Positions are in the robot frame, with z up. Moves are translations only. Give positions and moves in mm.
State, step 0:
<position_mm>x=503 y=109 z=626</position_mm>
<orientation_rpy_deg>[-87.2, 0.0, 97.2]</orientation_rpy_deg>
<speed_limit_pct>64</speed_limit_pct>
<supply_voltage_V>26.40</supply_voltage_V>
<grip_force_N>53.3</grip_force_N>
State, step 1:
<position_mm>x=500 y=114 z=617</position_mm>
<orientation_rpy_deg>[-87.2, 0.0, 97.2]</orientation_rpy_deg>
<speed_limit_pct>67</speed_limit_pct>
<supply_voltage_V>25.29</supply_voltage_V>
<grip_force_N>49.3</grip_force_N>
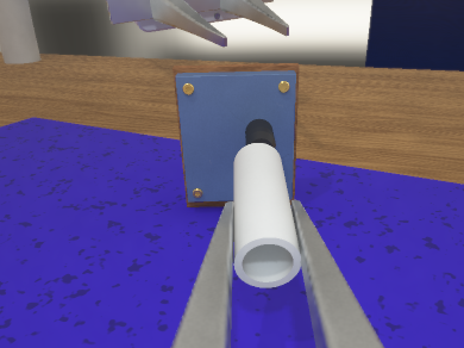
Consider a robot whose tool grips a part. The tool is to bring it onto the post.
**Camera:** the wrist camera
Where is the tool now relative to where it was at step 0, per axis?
x=-3 y=5 z=-9
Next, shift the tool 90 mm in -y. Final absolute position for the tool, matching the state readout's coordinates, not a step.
x=500 y=24 z=617
